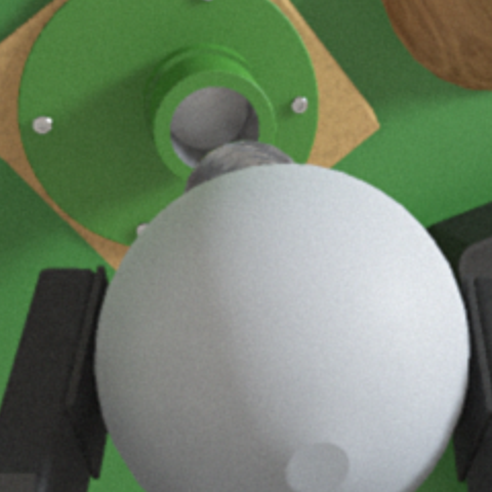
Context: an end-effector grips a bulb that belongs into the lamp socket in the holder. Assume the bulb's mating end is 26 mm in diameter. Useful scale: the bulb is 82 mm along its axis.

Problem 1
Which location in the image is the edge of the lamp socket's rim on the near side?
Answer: (198, 90)
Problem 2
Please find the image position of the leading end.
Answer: (244, 196)
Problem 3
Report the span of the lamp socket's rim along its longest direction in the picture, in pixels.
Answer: 90 px
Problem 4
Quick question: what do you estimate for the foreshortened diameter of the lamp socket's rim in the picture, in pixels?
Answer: 85 px
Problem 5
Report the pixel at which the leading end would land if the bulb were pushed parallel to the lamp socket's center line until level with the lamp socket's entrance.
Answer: (207, 109)
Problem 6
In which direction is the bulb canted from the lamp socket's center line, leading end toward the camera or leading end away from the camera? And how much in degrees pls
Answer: toward, 1°
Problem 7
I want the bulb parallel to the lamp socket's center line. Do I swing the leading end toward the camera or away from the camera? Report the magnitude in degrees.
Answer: away, 1°
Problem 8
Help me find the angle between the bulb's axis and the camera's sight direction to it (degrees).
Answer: 22°
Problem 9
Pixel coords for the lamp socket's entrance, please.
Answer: (215, 130)
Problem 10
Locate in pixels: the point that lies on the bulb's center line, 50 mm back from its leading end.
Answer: (277, 320)
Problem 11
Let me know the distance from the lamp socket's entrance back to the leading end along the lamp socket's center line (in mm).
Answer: 77 mm
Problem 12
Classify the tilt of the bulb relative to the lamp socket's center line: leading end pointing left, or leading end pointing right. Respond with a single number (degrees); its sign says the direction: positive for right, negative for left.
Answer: +3
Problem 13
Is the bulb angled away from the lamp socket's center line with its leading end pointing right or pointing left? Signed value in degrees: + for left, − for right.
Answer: -3
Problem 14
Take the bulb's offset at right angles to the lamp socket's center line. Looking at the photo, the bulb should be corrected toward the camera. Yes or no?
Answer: No
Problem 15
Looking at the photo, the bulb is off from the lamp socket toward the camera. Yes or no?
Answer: Yes
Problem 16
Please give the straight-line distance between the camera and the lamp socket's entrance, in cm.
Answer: 24.2 cm
